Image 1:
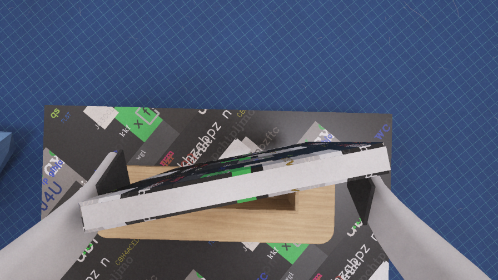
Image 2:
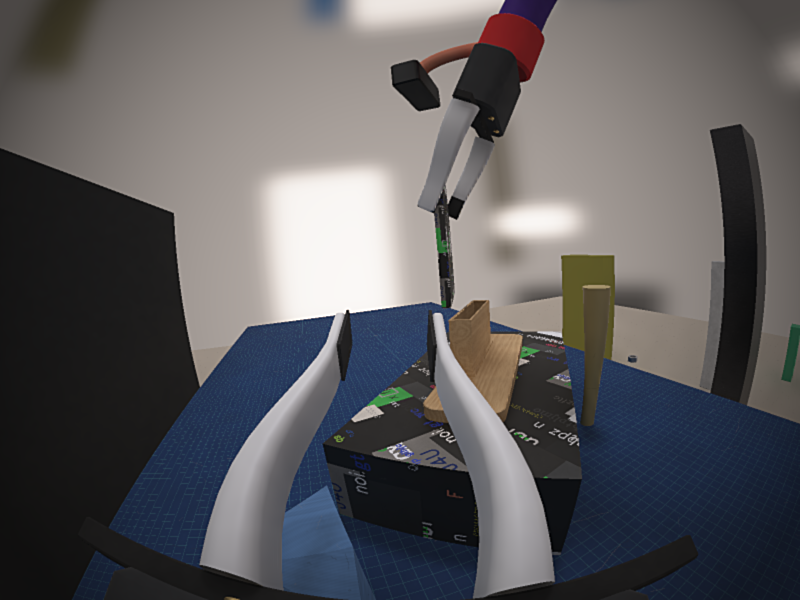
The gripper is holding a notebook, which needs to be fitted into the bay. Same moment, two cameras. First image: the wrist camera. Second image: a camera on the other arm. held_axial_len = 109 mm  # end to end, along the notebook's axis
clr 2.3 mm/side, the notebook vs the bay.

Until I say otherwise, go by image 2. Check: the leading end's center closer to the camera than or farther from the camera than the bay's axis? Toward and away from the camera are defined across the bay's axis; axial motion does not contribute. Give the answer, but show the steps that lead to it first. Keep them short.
Leading end at (449, 300), bay at (471, 308)
Gap along the axis ≈ 5.7 mm
Pushed straight in, it lands at (449, 306)
Its miss has a component of 3.2 px farther from the camera
Scale that way ≈ 0.21 px/mm
Offset = 3.2 / 0.21 = 15.2 mm
Answer: farther
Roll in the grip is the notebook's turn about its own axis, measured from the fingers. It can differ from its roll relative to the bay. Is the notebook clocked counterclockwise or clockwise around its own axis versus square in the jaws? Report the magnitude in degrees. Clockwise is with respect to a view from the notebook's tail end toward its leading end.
counterclockwise, 11°
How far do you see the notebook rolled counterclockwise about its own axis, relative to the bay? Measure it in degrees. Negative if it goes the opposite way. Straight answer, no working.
13
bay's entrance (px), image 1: (226, 197)
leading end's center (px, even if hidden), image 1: (243, 161)
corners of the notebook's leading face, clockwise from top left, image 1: (177, 169), (307, 143), (309, 153), (179, 179)
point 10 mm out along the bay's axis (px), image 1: (224, 201)
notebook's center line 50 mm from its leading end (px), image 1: (240, 168)
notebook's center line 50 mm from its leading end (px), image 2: (444, 243)
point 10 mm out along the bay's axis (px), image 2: (471, 296)
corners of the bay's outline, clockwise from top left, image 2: (452, 319), (474, 300), (486, 300), (468, 319)
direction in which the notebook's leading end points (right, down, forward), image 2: [0.09, 0.99, 0.14]
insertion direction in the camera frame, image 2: [0.09, 0.99, 0.14]
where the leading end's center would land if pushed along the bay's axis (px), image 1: (243, 160)
